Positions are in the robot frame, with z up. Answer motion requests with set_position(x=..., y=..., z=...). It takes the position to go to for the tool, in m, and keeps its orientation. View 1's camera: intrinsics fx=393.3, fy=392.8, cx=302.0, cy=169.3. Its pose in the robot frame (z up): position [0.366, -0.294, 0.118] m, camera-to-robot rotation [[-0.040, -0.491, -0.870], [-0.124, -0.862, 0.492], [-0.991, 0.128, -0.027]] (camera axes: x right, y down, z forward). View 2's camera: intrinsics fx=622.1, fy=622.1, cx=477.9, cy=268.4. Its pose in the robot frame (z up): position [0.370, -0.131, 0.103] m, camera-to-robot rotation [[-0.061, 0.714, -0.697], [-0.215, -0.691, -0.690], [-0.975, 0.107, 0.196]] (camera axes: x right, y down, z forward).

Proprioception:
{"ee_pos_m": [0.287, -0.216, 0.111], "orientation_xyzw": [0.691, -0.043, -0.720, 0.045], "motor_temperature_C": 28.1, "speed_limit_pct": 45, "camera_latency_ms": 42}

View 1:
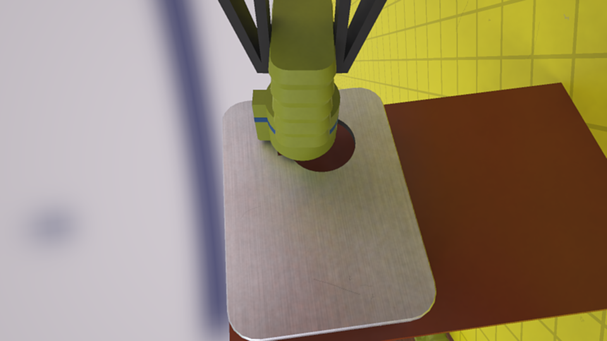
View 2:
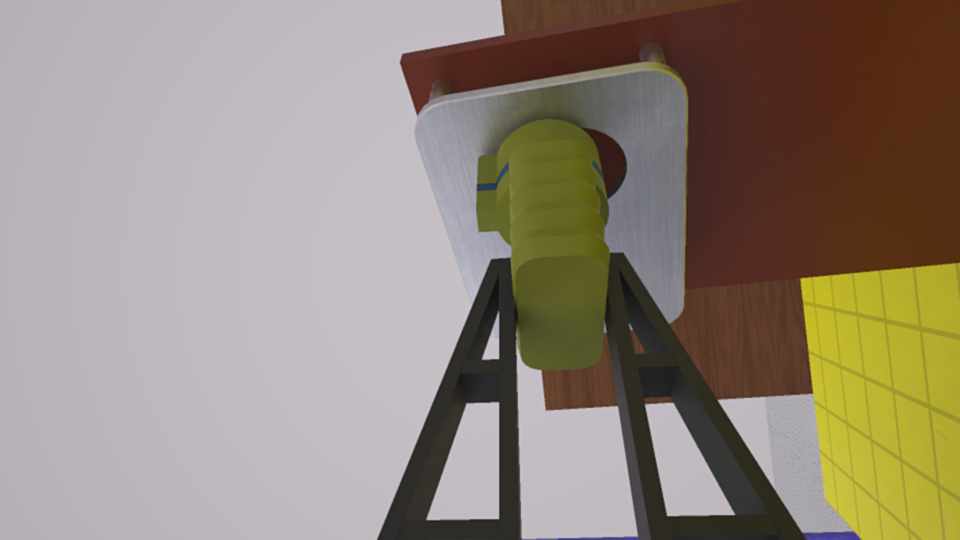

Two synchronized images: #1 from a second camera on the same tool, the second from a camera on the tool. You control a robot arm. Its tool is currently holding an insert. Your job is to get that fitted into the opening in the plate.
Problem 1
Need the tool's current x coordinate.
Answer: 0.287
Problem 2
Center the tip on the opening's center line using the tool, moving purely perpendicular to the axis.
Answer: set_position(x=0.287, y=-0.220, z=0.105)
